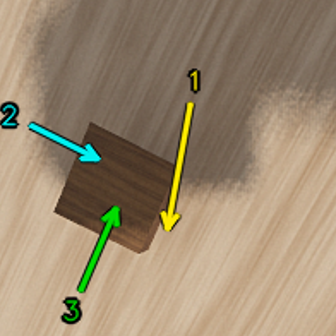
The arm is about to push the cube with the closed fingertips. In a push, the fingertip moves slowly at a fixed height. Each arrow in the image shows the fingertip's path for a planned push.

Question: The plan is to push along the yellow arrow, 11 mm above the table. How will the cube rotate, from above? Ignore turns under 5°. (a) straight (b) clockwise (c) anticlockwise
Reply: b
